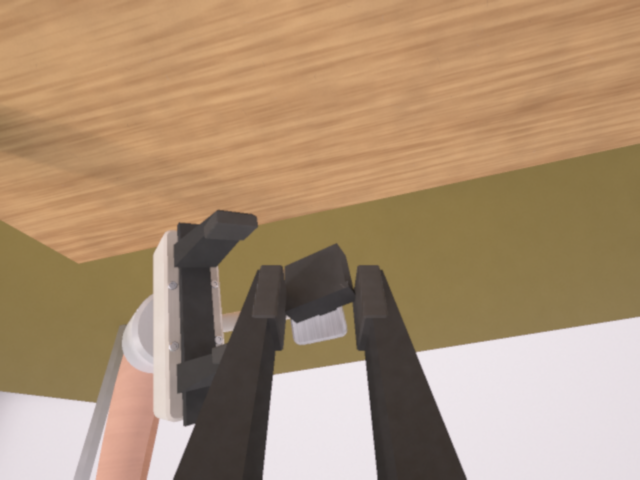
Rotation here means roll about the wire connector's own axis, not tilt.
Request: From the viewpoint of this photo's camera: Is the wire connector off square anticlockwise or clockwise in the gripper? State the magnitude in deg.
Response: Anticlockwise, 28 degrees
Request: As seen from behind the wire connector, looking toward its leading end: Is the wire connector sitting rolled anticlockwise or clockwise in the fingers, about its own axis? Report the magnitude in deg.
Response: Anticlockwise, 28 degrees
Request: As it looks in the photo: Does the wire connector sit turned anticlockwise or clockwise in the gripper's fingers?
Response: Anticlockwise
